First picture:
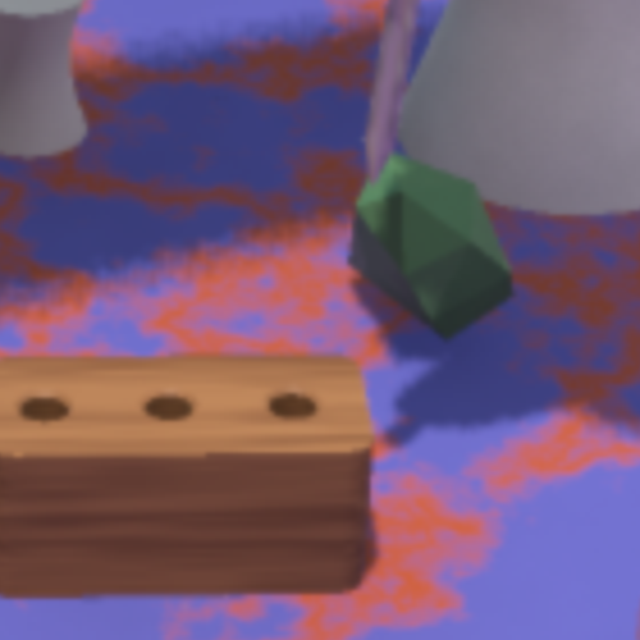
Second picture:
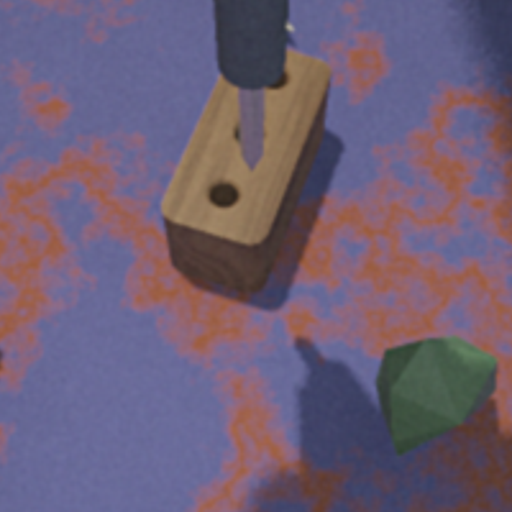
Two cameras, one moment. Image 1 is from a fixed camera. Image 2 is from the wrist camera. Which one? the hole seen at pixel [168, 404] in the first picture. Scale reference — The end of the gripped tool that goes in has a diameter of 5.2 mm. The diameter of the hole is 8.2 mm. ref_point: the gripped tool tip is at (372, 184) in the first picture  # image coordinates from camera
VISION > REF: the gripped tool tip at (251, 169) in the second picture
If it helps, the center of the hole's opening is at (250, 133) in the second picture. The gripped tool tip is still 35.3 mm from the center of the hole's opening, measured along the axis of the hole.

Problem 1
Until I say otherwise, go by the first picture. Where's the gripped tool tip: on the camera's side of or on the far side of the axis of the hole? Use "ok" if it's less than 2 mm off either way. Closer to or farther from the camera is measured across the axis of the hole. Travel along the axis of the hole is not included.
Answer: Far side
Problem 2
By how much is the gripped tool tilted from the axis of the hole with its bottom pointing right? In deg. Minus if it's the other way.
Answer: -5.1
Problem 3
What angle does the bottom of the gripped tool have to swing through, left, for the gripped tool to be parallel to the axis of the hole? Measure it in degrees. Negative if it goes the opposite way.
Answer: -5.1
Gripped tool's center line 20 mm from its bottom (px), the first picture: (390, 77)
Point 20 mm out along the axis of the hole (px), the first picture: (172, 303)
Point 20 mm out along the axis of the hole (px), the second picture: (249, 85)
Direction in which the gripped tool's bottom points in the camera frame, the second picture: [0.00, 0.29, 0.96]
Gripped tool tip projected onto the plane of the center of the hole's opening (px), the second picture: (251, 246)
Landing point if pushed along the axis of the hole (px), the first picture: (360, 361)
